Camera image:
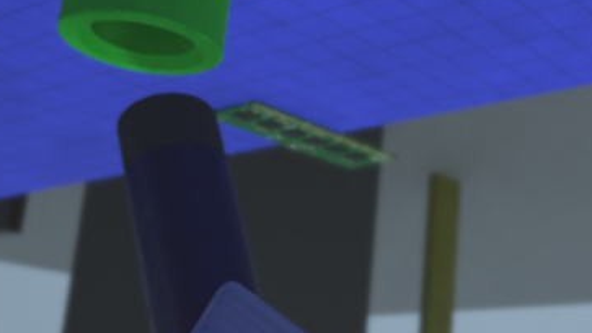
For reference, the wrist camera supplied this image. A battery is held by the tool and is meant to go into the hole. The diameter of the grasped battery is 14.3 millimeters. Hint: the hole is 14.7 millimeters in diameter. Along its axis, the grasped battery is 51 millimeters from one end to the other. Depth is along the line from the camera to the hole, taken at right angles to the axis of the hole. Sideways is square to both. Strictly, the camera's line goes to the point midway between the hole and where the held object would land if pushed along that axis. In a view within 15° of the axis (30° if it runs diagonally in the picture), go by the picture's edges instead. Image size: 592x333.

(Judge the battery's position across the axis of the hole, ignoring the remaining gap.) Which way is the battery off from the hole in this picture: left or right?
right
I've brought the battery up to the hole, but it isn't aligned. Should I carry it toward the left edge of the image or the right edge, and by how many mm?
The left edge, 5 mm
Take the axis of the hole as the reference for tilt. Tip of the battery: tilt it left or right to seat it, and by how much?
Right by 13.6°
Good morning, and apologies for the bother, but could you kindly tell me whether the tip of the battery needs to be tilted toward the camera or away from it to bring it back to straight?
Toward
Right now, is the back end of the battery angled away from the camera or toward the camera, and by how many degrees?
Toward the camera, 25.4 degrees
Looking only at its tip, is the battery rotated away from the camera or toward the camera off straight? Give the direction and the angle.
Away from the camera, 25.4°
